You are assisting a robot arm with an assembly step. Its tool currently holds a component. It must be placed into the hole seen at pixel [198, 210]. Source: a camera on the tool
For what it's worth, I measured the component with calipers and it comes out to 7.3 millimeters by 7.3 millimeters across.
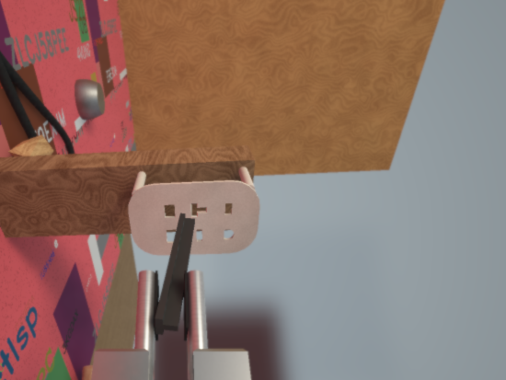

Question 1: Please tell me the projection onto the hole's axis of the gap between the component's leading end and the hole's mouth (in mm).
13.9 mm
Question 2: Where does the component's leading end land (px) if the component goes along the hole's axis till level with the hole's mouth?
(187, 206)
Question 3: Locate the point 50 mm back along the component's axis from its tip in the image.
(173, 290)
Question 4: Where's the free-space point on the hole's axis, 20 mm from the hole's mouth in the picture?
(200, 230)
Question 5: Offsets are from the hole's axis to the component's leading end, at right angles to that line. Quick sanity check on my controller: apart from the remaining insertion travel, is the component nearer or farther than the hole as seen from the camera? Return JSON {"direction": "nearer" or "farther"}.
{"direction": "nearer"}
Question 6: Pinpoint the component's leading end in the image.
(187, 220)
